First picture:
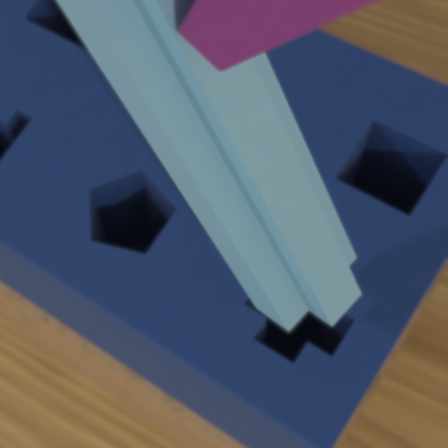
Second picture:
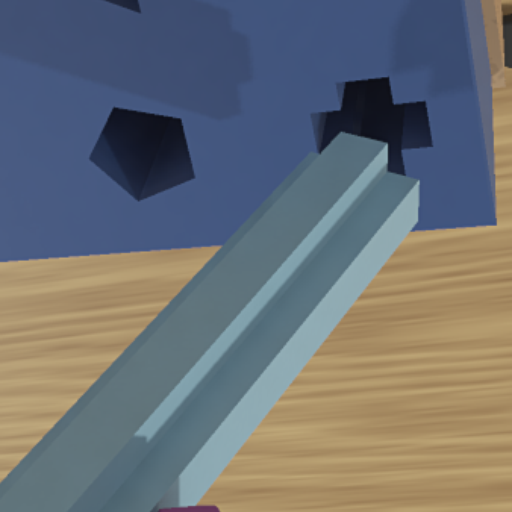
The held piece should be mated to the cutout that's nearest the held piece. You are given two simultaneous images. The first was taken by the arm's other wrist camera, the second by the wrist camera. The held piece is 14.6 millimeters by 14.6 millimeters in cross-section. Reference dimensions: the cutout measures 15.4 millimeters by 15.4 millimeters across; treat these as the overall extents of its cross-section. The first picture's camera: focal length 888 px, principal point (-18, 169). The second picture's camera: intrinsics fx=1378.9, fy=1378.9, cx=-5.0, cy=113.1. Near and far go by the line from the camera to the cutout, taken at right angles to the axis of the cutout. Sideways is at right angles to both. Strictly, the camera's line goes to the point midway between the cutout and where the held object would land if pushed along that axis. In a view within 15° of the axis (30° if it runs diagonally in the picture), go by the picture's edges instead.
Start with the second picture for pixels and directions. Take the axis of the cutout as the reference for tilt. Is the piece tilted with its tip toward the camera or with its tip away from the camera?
It's tilted 5° with its tip toward the camera.

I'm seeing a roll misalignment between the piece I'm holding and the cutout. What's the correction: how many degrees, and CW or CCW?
10° CCW

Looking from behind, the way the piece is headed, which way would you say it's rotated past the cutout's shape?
Clockwise.

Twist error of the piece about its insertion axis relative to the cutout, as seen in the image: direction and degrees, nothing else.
clockwise 10°

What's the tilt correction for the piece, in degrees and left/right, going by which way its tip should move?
21° left

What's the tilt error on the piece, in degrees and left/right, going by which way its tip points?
21° right

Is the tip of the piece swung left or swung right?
It's swung right.
